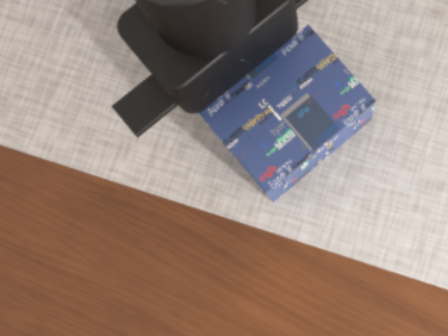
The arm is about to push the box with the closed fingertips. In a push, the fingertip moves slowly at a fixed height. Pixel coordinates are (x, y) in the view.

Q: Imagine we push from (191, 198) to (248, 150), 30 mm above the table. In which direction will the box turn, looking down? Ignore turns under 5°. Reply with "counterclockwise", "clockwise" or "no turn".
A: no turn
